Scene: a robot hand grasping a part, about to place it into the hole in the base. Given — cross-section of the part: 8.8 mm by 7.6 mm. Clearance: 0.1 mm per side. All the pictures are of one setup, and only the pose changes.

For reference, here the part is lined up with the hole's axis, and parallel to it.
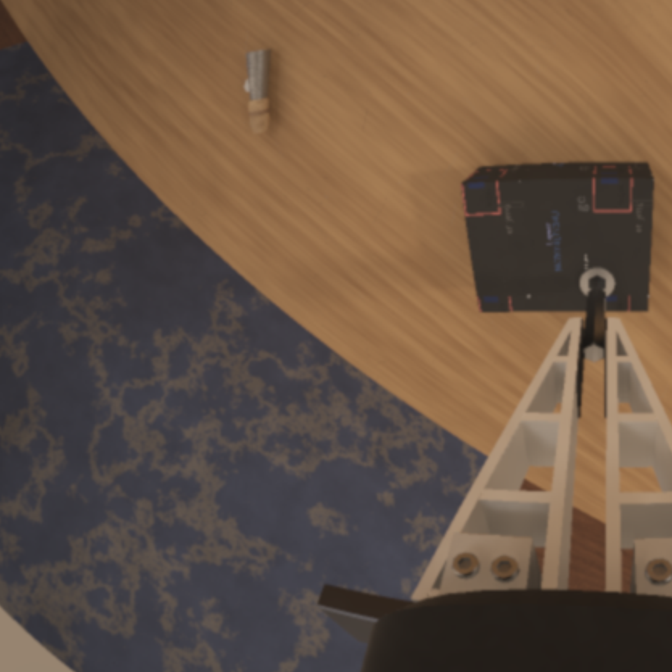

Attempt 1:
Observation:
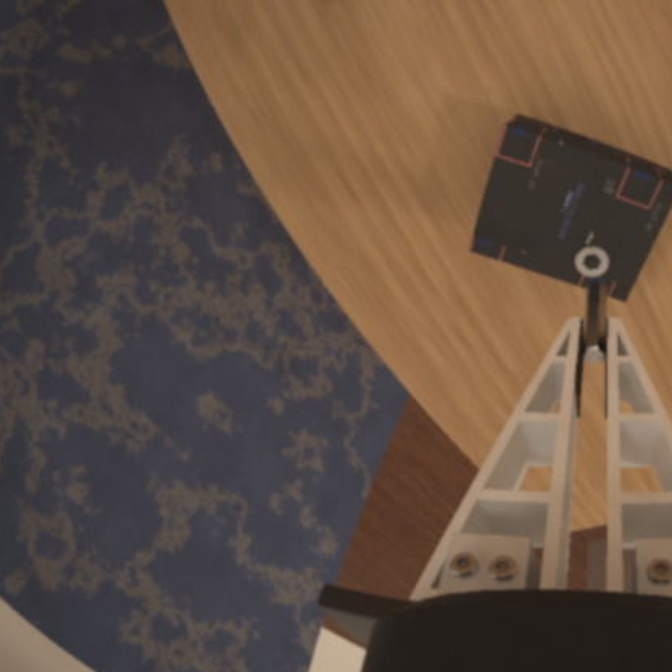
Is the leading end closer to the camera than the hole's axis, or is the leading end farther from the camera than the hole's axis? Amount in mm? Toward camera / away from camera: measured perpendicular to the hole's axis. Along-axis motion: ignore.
Farther, 0.5 mm
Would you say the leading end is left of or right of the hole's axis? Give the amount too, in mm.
Right, 2.6 mm
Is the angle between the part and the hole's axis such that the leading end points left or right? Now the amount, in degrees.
0 degrees
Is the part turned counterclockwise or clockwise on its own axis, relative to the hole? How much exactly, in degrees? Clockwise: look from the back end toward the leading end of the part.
Counterclockwise, 2 degrees
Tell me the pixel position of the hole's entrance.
[592, 262]

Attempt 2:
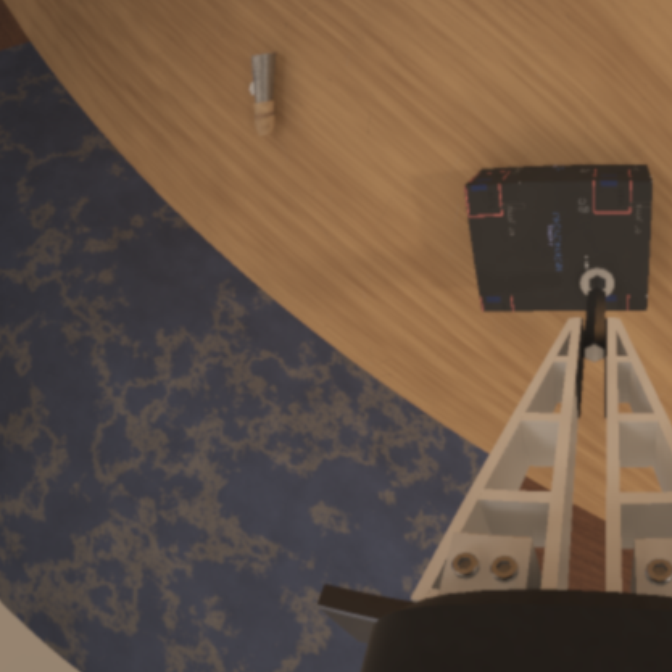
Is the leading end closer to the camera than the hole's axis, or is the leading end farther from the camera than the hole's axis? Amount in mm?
Closer, 2.2 mm
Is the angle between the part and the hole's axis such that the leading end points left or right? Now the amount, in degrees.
0 degrees
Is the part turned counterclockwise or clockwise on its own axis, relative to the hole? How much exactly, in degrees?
Clockwise, 2 degrees
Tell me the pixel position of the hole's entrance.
[597, 283]

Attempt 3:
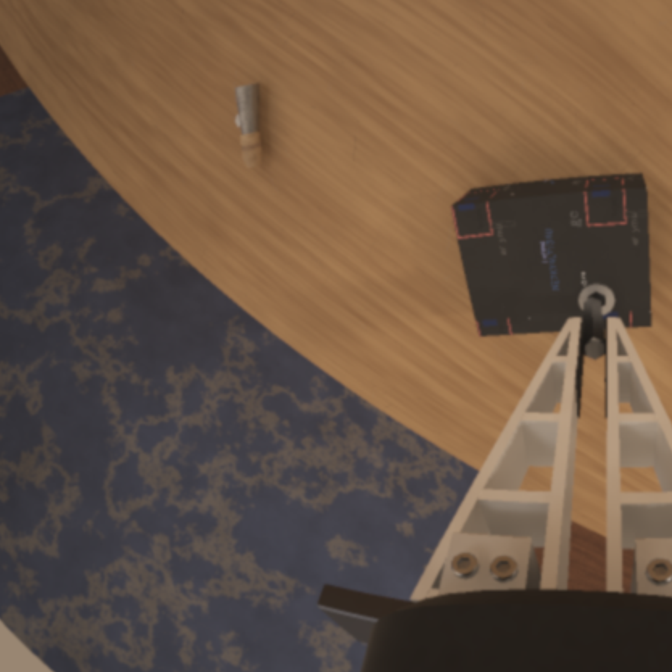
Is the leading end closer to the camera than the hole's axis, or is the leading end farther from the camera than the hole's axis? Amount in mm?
Farther, 1.9 mm
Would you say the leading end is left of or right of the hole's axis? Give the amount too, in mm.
Left, 1.6 mm
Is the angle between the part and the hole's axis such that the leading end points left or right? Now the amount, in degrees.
Left, 3 degrees
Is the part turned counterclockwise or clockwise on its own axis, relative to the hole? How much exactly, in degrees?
0 degrees
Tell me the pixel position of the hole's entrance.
[596, 300]

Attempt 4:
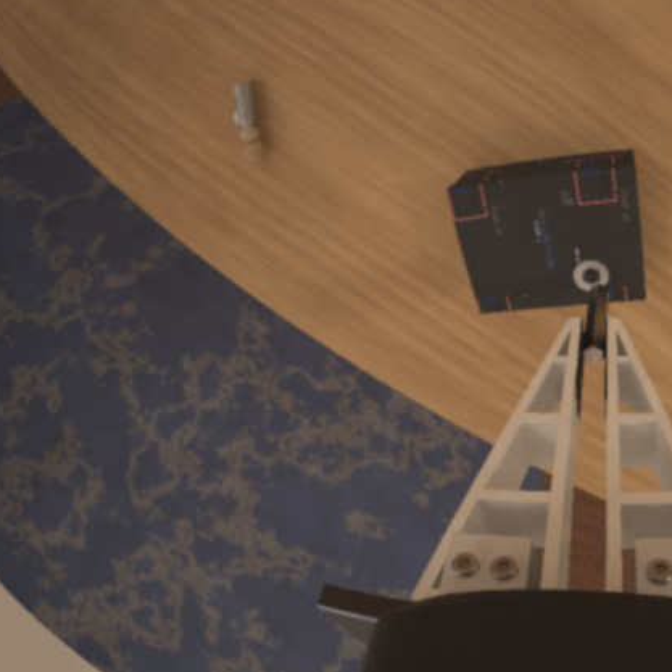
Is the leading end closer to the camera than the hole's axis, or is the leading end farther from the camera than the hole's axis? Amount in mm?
Farther, 0.6 mm
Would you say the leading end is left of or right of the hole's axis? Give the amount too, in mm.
Right, 4.3 mm
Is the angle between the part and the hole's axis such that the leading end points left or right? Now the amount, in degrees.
Right, 1 degree
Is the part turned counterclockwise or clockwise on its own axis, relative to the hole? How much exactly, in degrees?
Clockwise, 2 degrees
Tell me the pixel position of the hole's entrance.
[591, 276]

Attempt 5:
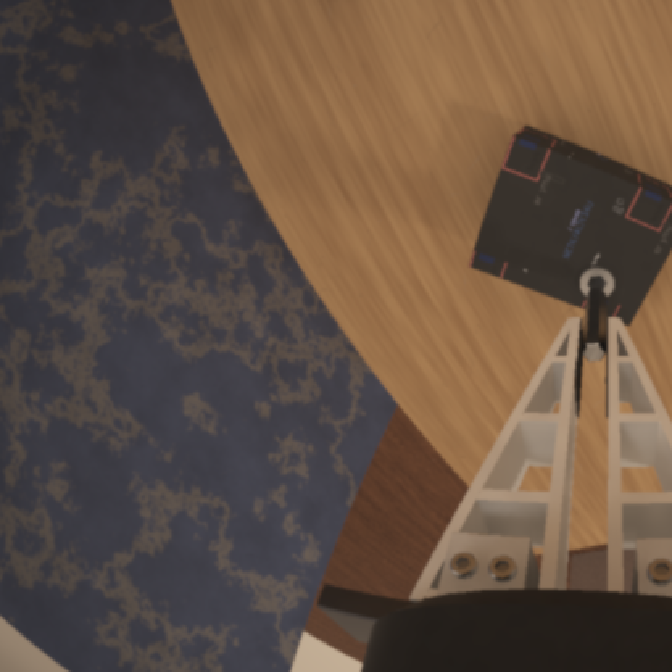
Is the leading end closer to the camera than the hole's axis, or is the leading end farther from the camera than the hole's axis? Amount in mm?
0.0 mm
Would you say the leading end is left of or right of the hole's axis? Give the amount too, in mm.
0.0 mm
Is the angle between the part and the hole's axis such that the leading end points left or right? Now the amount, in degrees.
0 degrees
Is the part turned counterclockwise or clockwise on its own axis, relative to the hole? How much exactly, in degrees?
0 degrees
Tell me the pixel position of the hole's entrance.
[597, 283]

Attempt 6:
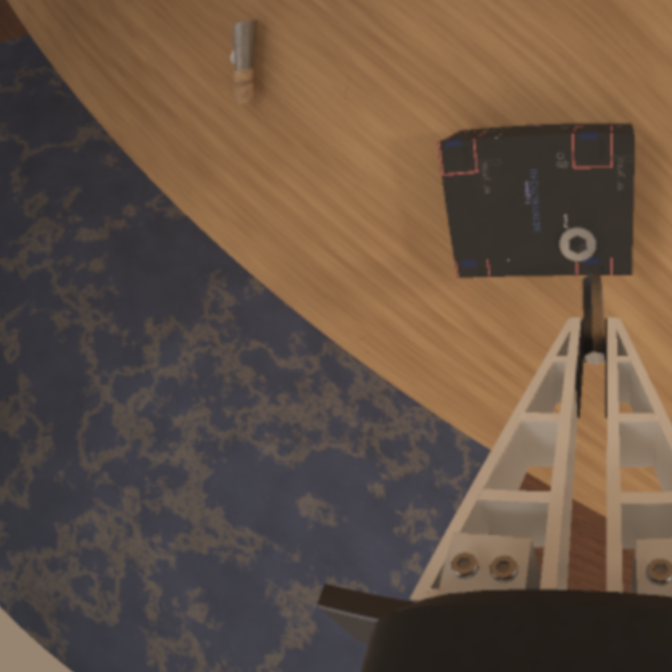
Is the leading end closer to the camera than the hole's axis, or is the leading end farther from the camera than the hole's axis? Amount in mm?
Farther, 10.4 mm
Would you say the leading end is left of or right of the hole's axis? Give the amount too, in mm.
Right, 8.0 mm
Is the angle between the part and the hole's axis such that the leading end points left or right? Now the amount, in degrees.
Left, 4 degrees
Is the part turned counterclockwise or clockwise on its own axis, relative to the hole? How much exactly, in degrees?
Counterclockwise, 8 degrees
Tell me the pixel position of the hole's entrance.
[577, 244]

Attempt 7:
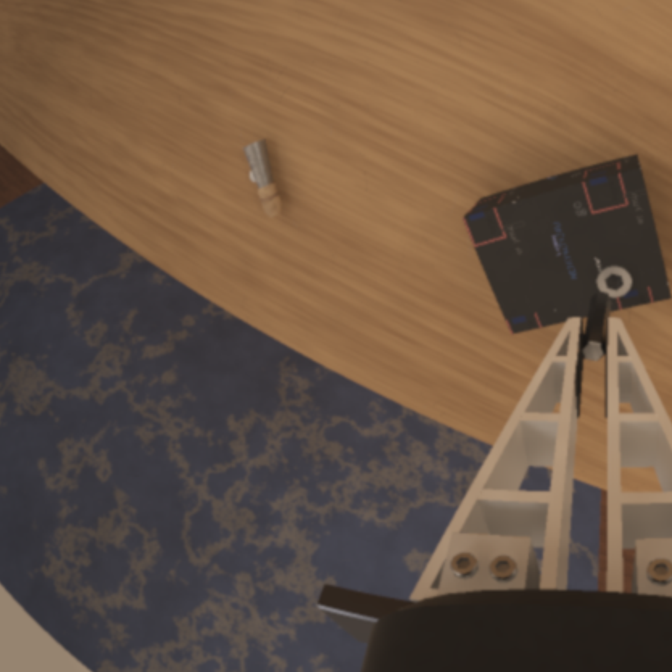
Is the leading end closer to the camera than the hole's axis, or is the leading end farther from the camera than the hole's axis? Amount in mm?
Farther, 1.6 mm
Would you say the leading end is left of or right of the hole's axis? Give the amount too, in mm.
Left, 5.4 mm
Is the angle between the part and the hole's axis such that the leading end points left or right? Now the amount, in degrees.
Right, 3 degrees
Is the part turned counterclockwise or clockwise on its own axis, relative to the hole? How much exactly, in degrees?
Counterclockwise, 3 degrees
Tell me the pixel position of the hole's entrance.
[614, 282]
